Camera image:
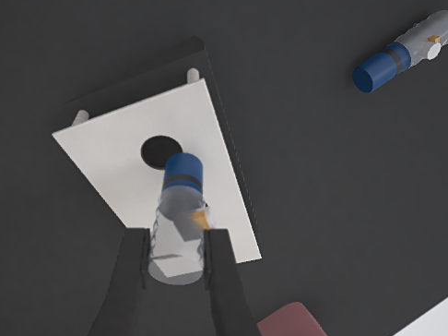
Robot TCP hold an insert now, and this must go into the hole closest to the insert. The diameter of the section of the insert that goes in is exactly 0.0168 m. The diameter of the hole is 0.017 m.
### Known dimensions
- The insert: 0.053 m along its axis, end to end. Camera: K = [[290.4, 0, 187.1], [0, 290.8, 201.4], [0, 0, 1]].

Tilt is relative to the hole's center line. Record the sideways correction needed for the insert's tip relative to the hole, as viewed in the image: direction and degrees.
Left, 3°

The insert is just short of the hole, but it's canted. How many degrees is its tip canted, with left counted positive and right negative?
-3°

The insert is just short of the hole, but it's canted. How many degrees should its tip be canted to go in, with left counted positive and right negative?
+3°

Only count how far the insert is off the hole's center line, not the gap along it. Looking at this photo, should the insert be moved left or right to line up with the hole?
It should be moved left.

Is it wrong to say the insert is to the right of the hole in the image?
No

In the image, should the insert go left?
Yes

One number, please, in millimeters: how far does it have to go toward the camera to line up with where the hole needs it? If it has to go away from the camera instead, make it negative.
+4.9 mm

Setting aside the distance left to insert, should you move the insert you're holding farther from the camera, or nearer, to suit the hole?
Nearer

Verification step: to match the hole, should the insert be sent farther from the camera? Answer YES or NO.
NO
